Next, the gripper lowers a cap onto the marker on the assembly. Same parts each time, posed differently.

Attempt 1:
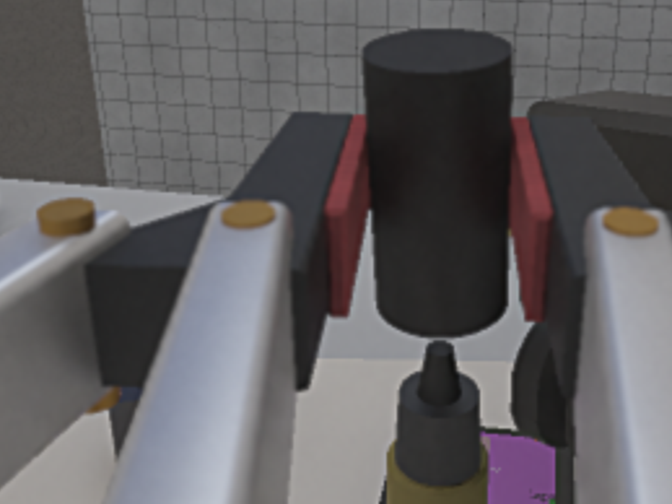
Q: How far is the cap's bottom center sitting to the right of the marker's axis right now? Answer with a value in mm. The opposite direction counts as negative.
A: 0.1

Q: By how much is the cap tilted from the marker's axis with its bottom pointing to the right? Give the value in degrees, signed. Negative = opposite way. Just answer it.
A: 2
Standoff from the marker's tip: 9.6 mm

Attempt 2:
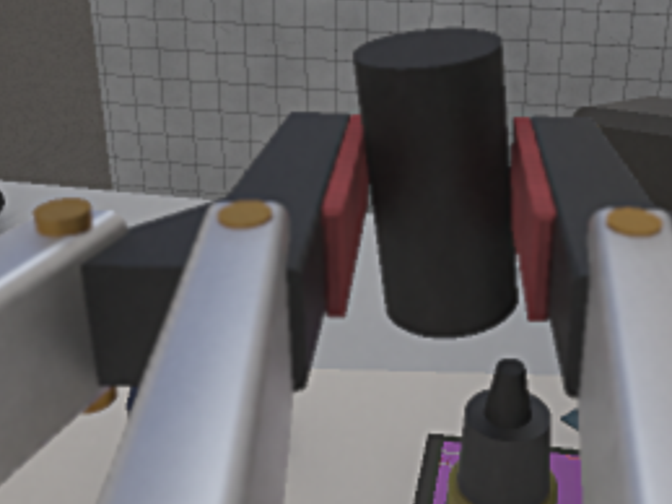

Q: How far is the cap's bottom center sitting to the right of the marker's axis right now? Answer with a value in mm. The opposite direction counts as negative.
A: -7.9

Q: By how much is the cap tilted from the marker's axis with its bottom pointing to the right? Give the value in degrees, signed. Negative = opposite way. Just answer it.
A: 7
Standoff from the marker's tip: 7.8 mm
